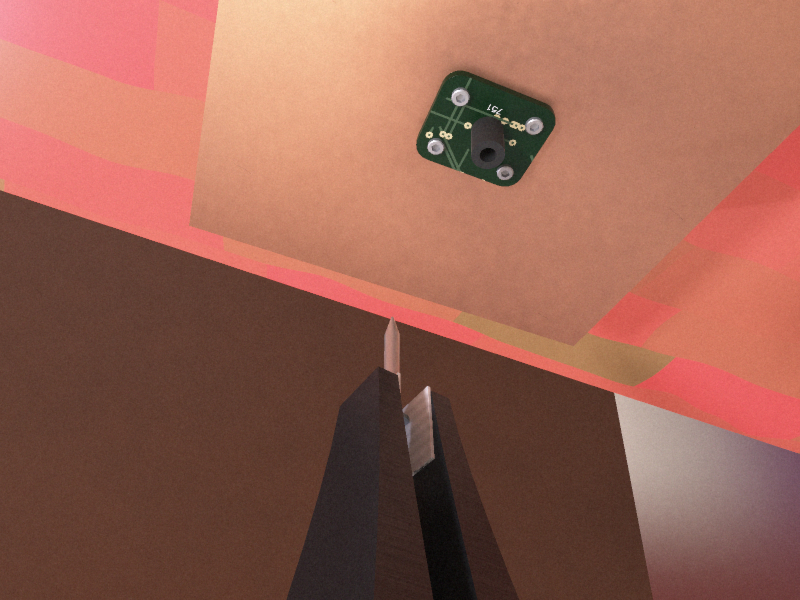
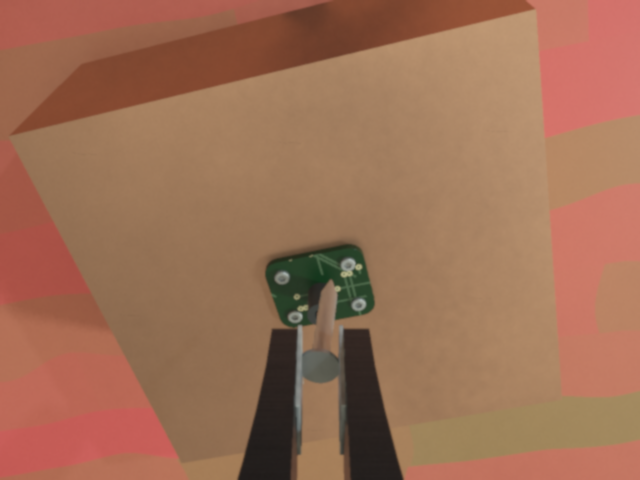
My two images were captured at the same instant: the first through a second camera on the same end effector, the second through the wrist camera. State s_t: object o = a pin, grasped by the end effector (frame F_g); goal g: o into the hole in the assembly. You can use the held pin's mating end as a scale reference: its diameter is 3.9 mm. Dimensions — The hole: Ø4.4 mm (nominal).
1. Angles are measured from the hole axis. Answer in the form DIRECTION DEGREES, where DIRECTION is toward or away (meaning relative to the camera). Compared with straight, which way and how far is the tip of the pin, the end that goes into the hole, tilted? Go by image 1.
toward 3

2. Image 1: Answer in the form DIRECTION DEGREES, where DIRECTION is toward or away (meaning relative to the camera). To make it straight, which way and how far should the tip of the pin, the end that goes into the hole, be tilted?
away 3

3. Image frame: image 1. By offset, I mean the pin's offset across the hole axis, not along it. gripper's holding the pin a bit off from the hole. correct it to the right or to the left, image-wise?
to the right

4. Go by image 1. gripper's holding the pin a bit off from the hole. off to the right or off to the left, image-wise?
to the left

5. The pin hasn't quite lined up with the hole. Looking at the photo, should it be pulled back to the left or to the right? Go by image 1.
It should be pulled back to the right.

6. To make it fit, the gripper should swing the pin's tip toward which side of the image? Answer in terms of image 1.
Right

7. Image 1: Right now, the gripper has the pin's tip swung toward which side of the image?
Left

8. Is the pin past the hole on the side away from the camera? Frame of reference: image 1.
Yes

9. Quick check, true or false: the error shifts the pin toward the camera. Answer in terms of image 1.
False
